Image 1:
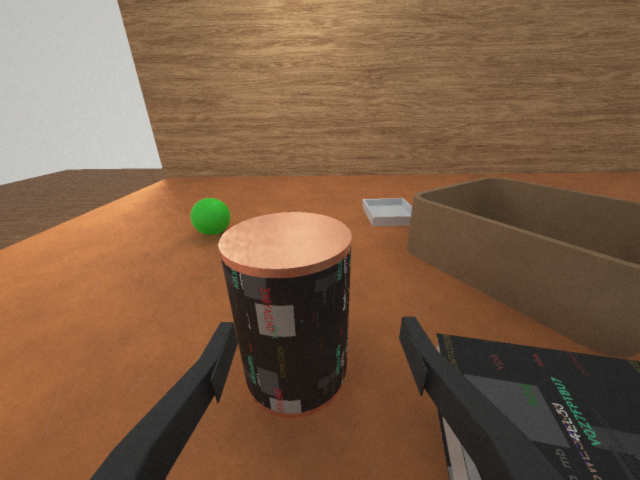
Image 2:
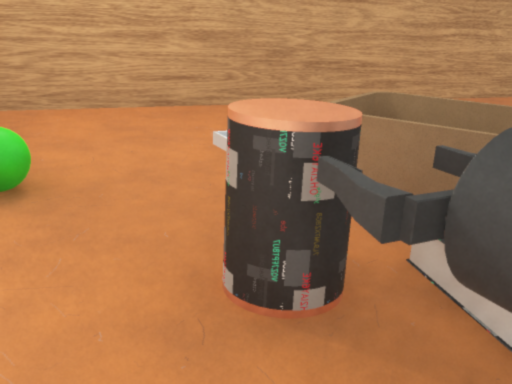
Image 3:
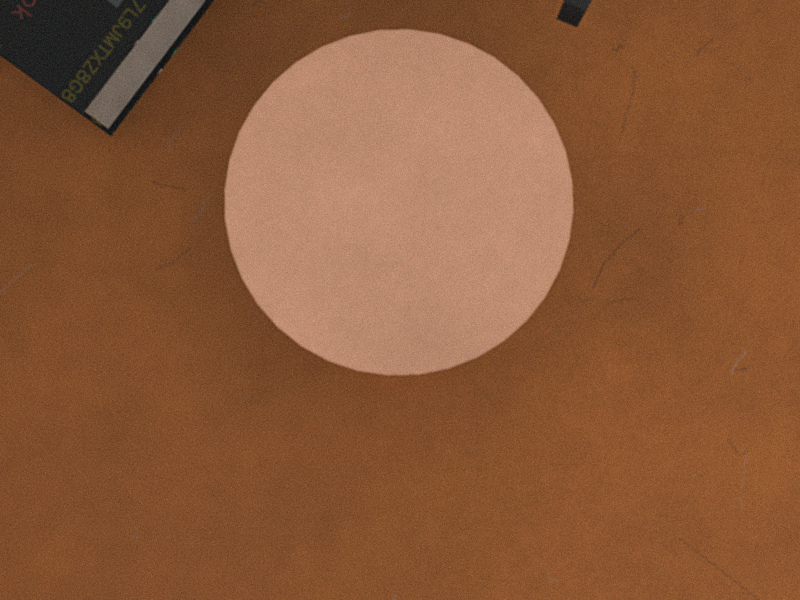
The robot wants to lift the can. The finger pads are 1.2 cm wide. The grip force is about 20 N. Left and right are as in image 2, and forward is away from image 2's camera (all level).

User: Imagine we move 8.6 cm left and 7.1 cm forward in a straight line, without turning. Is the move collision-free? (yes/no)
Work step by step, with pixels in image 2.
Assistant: Path of the gripper's tip: (383, 162) to (217, 125)
Height above the table: 9.3 cm to 9.3 cm
After 4.6 cm, a finger hits the can at (357, 131).
Answer: no
